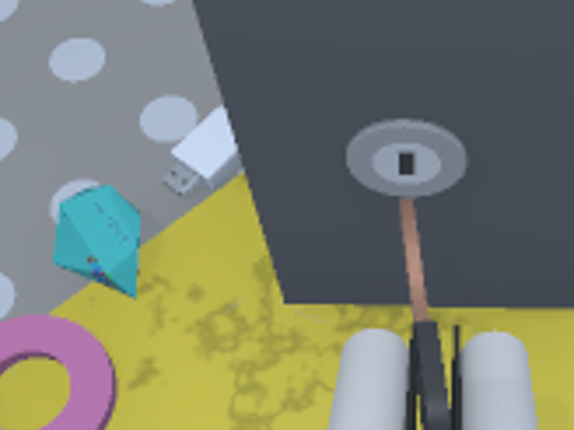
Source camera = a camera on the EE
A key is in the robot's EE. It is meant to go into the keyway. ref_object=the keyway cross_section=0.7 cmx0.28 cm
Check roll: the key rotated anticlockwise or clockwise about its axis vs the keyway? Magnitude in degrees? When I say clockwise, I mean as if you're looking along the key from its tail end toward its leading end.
Unclear from this view: somewhere between 6° clockwise and 33° anticlockwise. I'd look again from closer, or from another side.
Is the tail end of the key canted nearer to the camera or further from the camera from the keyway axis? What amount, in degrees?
Nearer, 9°
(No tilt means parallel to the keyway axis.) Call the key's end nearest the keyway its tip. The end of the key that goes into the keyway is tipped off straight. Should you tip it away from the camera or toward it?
toward
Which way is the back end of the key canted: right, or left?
It's canted right.
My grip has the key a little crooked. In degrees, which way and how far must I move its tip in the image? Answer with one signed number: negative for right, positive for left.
-7°
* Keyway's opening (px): (406, 163)
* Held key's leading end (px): (405, 202)
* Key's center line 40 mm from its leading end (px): (431, 395)
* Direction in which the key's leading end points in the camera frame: [-0.12, -0.86, 0.50]
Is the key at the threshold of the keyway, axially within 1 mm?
No
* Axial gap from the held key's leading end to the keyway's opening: 7.7 mm
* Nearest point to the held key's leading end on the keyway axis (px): (405, 200)
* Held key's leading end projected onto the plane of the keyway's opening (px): (406, 166)
